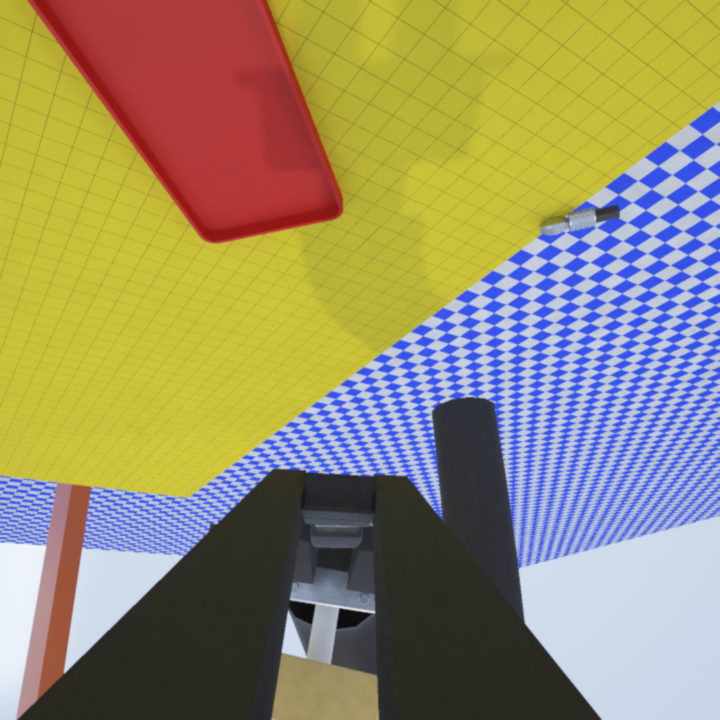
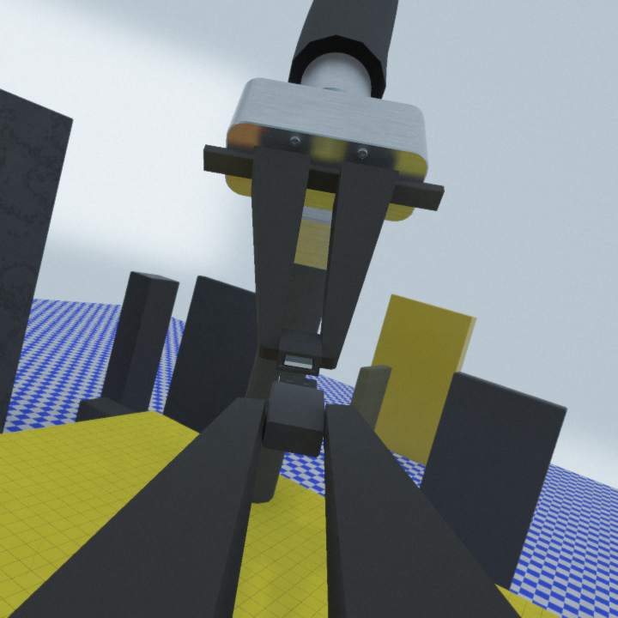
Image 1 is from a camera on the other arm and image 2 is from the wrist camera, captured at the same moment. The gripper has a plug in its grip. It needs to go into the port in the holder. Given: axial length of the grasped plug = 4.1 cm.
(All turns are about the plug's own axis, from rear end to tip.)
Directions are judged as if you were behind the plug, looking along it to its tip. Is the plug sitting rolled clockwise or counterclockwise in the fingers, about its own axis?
clockwise
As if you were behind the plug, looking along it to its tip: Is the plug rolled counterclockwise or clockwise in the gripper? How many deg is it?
clockwise, 7°
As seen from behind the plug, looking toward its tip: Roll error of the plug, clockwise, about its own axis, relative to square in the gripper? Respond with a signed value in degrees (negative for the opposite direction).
7
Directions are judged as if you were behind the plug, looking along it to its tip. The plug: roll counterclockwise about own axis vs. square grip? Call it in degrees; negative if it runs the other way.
-7
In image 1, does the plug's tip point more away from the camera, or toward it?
toward
